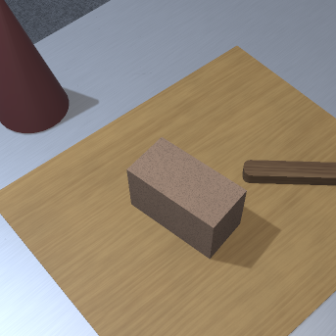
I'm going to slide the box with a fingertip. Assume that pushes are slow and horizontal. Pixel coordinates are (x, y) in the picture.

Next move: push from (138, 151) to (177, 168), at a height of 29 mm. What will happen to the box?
It slides, and turns clockwise by about 15° (seen from above).

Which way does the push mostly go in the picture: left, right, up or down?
right
